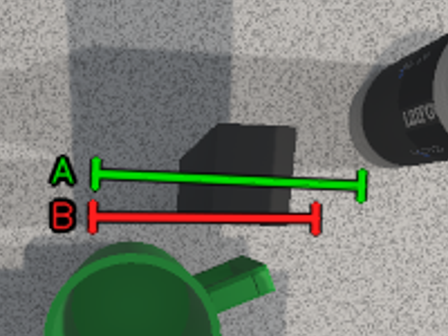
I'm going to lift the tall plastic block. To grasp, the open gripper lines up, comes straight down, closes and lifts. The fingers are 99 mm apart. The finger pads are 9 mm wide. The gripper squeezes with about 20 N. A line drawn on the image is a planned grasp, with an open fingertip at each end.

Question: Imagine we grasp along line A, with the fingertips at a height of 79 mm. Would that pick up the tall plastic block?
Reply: Yes.
